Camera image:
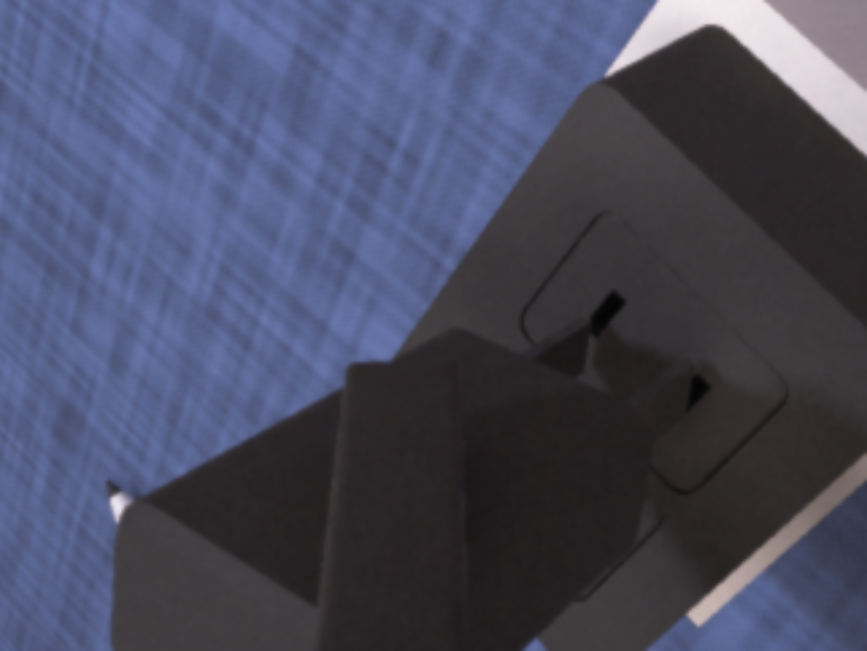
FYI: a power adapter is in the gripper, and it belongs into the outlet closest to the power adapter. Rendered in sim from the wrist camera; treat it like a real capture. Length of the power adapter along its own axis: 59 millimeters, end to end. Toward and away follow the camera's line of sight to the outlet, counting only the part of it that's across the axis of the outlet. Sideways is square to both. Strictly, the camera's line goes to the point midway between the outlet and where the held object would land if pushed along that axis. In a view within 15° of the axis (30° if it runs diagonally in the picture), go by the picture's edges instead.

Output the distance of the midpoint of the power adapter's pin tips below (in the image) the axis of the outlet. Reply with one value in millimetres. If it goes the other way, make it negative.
-0.2
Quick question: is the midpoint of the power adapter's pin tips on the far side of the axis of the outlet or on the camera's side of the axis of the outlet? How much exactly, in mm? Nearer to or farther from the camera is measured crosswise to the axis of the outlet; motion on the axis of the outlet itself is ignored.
0.2 mm to the far side
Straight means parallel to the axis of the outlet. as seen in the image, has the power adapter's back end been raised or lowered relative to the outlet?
it's been raised.
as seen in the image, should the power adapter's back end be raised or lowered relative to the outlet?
it should be lowered.
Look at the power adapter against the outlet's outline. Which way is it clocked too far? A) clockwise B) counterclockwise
B
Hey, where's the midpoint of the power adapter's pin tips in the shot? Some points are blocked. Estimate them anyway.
(633, 364)
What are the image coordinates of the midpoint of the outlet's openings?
(645, 355)
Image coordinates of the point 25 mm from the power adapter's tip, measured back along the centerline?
(498, 461)
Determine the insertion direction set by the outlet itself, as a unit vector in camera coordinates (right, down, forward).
[0.53, -0.25, 0.81]
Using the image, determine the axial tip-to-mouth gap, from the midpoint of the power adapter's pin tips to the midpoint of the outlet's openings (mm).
2.3
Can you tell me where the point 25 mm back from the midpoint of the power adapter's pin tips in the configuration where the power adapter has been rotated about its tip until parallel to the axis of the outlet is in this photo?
(501, 484)
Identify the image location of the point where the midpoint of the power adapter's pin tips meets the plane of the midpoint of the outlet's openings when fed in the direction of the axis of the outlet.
(643, 355)
